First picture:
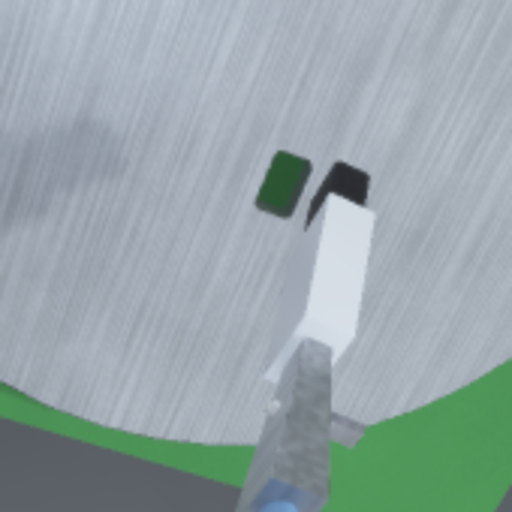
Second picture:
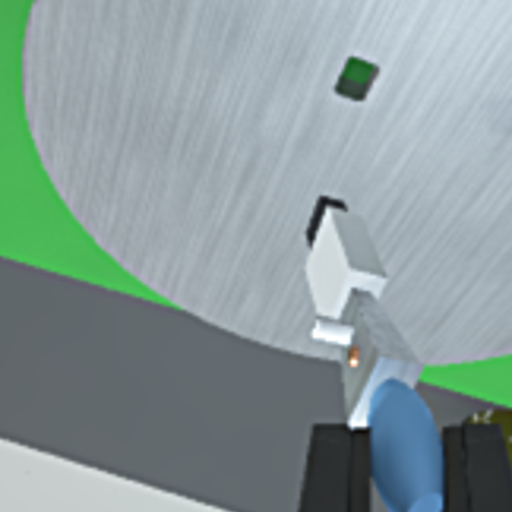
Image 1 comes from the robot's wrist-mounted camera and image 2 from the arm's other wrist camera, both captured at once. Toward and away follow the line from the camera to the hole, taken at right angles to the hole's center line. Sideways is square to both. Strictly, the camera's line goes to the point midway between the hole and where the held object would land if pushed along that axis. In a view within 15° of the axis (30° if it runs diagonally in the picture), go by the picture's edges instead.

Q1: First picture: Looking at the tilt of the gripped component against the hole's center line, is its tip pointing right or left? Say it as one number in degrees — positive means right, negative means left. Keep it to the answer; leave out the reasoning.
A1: +24

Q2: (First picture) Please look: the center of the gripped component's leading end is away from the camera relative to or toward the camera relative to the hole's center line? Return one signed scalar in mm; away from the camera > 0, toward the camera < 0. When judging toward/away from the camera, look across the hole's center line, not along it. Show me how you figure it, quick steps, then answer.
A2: The first picture: tip at [340, 188], hole at [283, 185]
The second picture: tip at [324, 217], hole at [356, 80]
Let g be the gap along the axis, d the offset away from the first picture's camera, and s the offset to the right in the first picture
s ≈ 5.7 mm
In the first picture it looks 3.1 mm out along the axis: 0.34 g + 0.94 d - 0.05 s = 3.1
In the second picture it looks 20.2 mm out along the axis: 0.65 g - 0.61 d + 0.45 s = 20.2
Solving: g = 22.8 mm, d = -4.6 mm
Answer: -4.6

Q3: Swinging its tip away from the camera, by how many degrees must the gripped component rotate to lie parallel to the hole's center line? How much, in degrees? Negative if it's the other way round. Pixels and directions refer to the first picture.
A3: +11

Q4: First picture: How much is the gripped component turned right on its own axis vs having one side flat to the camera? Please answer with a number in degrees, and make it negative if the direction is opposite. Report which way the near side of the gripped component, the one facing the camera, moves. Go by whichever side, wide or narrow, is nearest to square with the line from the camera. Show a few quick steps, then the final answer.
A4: Across its tip, its midline runs from [322, 180] to [357, 196]
Square to the camera, that would run from [320, 185] to [359, 192]
So it's rolled about 18° right
Answer: +18
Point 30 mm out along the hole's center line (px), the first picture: [323, 273]
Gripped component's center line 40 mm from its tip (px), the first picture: [285, 469]
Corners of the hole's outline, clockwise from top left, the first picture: [277, 149], [314, 163], [289, 221], [252, 207]
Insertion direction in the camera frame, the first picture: [-0.09, -0.57, 0.82]
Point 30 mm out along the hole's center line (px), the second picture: [336, 224]
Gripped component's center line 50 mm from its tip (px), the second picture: [393, 421]
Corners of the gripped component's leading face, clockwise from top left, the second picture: [319, 193], [345, 200], [330, 240], [304, 234]
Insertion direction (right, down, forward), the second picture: [0.09, -0.87, 0.49]
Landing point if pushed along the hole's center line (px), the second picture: [340, 113]
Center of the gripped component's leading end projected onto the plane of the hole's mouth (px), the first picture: [307, 131]
